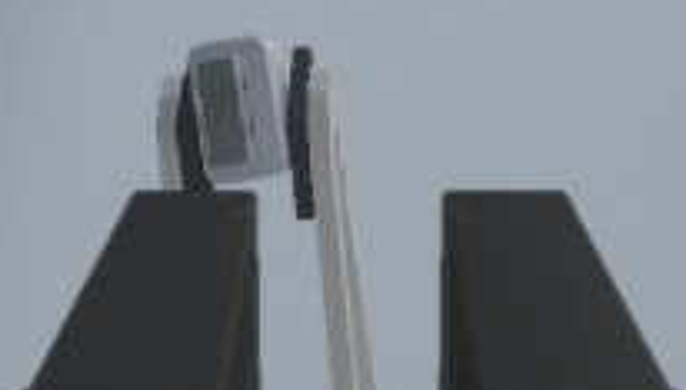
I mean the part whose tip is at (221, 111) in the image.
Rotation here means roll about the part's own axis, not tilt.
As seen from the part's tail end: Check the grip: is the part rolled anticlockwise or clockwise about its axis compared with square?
Clockwise

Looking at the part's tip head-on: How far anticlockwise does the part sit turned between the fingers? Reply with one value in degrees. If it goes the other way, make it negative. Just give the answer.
7

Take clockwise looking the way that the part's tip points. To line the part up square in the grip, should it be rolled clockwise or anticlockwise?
Anticlockwise
